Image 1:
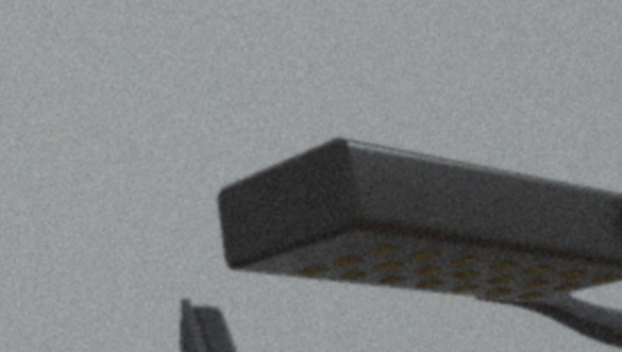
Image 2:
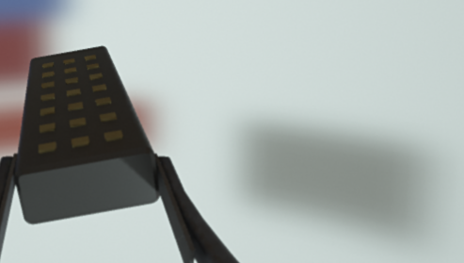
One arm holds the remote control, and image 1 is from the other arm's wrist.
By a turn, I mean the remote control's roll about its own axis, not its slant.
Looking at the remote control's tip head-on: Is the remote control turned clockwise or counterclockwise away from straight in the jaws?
Clockwise

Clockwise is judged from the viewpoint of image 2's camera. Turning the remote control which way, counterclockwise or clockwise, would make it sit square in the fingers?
Clockwise
